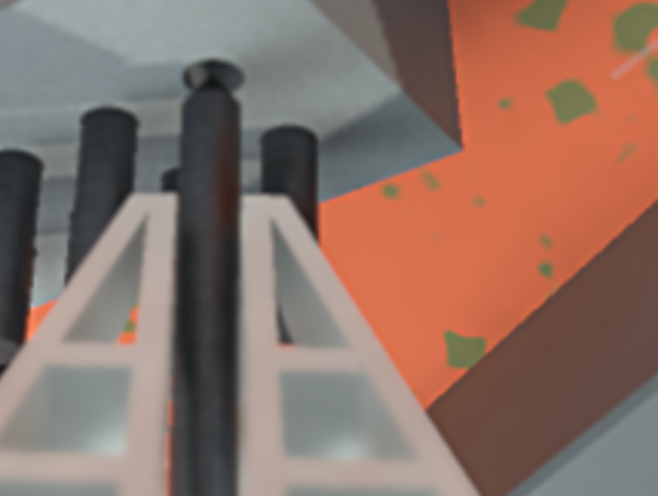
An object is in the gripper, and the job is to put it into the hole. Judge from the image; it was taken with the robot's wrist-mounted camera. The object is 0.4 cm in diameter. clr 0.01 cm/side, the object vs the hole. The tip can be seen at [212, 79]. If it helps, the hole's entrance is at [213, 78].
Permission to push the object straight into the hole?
Yes. It's lined up and straight, so slide it straight in.
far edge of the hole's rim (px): [212, 97]
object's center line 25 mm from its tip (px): [204, 431]
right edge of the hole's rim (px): [244, 79]
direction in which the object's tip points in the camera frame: [0.01, -0.83, 0.56]
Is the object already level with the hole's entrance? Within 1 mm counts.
yes
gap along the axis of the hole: 0.2 mm
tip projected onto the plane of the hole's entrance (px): [212, 77]
